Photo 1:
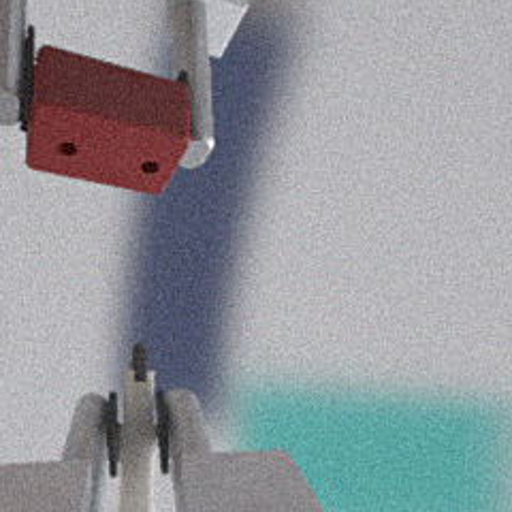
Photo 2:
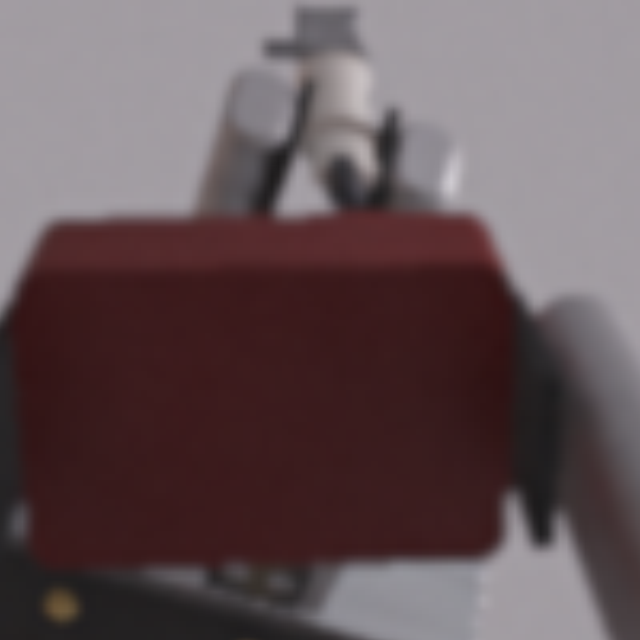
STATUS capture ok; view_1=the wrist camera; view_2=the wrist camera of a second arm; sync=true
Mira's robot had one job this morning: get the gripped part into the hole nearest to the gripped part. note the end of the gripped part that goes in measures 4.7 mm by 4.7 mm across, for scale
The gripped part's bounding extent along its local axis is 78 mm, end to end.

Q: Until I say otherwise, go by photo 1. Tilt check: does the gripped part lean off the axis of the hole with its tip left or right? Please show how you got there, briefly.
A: Tip at (139, 344)
30 mm back along its center line: (137, 459)
If it were straight, that would be at (141, 458)
The difference has a component of 4.1 px left
At about 3.96 px/mm, that's 4.1 / 3.96 = 1.0 mm
Its rear end leans asin(1.0 / 30) = 2° that way, so its tip points right
Final answer: Right
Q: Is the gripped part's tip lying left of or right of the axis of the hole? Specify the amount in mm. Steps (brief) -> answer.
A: Tip at (139, 344), hole at (149, 167)
Gap along the axis ≈ 53.2 mm
Pushed straight in, it lands at (137, 164)
Its miss has a component of 12.5 px left
Scale that way ≈ 3.55 px/mm
Offset = 12.5 / 3.55 = 3.5 mm
Final answer: Left, 3.5 mm
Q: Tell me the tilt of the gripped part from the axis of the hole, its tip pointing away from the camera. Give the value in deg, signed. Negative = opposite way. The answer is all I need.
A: -5
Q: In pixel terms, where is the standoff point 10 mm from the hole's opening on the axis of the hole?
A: (150, 199)
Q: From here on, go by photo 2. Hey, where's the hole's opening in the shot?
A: (408, 341)
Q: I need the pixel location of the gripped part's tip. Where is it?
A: (345, 198)
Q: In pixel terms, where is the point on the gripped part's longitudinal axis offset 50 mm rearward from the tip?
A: (331, 80)
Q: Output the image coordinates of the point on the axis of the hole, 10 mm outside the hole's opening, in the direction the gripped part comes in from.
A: (400, 307)
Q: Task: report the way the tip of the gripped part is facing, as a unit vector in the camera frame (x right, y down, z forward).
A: [0.03, 0.45, -0.89]
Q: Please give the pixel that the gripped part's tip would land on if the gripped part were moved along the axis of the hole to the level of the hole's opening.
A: (366, 344)
